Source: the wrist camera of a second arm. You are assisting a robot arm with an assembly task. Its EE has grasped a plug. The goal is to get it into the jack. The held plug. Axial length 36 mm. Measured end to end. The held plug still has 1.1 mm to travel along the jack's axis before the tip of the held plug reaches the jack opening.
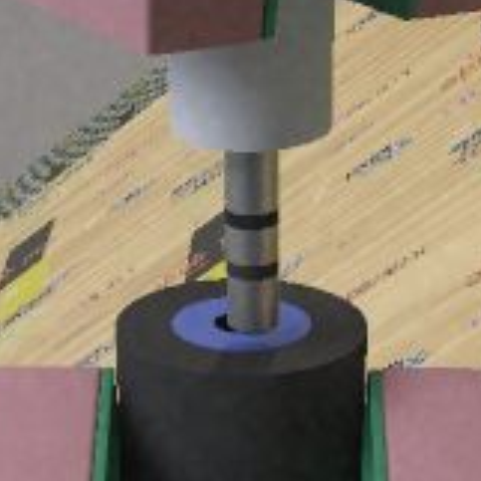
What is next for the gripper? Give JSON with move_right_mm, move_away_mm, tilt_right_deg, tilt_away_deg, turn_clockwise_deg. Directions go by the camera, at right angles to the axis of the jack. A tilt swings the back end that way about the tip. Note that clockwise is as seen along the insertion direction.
{"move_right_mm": -0.8, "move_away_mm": 3.5, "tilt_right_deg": 1, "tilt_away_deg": 2, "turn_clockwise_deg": 0}
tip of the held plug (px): (253, 328)
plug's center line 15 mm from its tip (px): (250, 110)
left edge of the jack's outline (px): (213, 323)
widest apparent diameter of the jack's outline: 55 px
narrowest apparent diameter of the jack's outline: 21 px
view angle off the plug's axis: 65°
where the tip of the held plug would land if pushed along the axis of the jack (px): (253, 343)
